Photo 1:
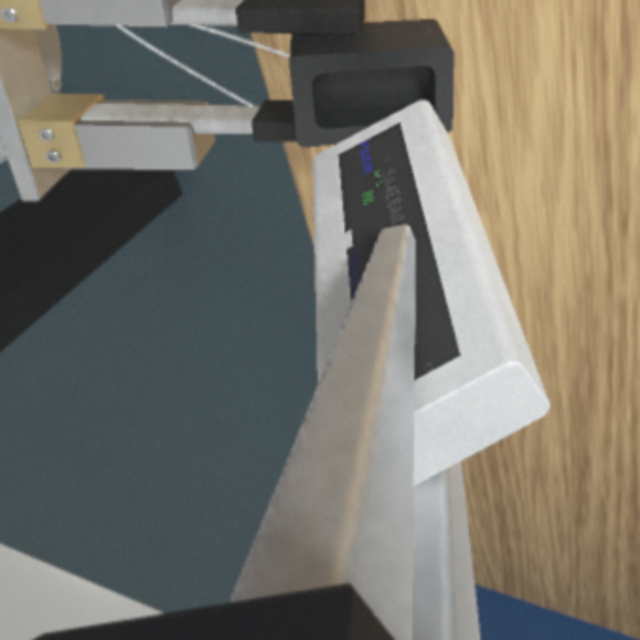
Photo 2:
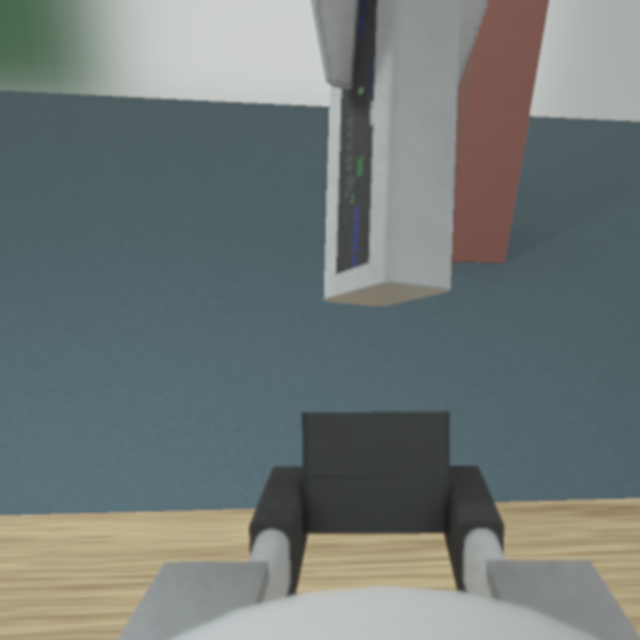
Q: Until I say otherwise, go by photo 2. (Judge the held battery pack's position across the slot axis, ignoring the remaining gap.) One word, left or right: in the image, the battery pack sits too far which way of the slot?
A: right

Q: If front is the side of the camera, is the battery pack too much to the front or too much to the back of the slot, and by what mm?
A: Too much to the front, 0.9 mm.

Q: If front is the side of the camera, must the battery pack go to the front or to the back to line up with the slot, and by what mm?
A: To the back, 0.9 mm.

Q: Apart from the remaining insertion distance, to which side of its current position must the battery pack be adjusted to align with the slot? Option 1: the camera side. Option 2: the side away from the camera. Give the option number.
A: 2

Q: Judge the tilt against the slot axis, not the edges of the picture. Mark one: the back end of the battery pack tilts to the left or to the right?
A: right

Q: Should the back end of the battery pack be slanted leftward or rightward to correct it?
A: It should be slanted leftward.
